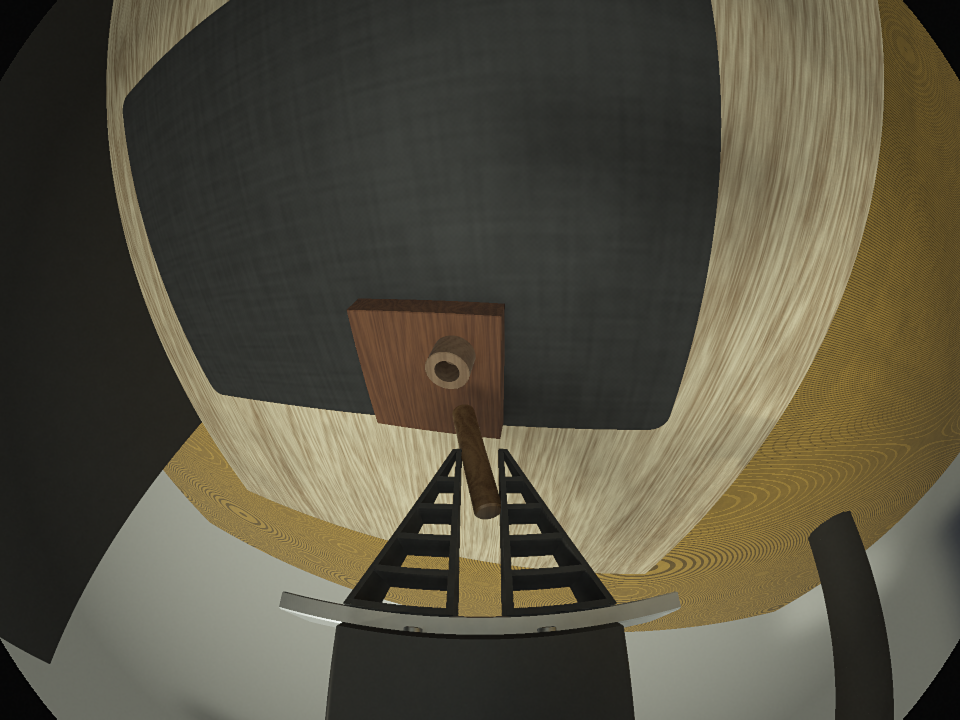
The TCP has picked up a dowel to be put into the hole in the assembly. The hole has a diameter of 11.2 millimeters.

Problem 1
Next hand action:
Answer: Swing the dowel's tail end 20 degrees left and 9 degrees farther from the camera, pivoting on its tip. Shift the dowel 12.8 mm left and 14.6 mm closer to the camera. Then guide it straight in.
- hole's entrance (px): (446, 371)
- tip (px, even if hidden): (463, 411)
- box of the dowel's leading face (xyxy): [453, 404, 472, 419]
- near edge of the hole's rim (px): (449, 362)
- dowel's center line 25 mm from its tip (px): (473, 452)
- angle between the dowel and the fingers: 13 degrees
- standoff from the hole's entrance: 5.0 mm
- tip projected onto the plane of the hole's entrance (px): (465, 404)
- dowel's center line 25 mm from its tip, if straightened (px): (449, 454)
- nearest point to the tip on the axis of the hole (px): (443, 378)
